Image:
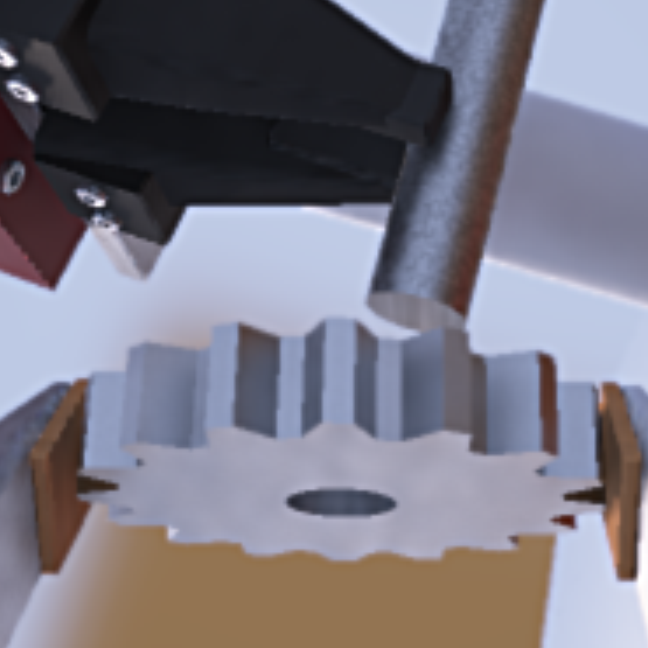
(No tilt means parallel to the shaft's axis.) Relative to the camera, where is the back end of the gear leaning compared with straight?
Toward the camera
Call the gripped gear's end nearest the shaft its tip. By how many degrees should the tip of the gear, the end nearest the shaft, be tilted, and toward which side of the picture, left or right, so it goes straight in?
13° to the right
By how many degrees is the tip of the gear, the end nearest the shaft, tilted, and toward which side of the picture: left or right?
13° to the left
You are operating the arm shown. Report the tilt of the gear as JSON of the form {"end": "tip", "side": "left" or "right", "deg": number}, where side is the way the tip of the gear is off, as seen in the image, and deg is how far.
{"end": "tip", "side": "left", "deg": 13}
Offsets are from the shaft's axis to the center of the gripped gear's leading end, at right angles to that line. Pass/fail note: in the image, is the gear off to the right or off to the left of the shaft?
Off to the left
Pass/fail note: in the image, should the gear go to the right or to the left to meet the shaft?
To the right
